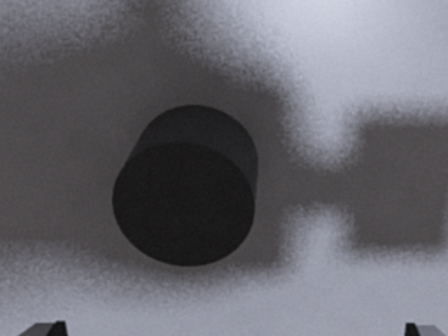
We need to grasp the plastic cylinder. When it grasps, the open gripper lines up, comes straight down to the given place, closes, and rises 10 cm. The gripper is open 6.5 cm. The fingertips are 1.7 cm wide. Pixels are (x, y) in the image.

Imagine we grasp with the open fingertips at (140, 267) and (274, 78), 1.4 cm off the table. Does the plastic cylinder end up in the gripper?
Yes
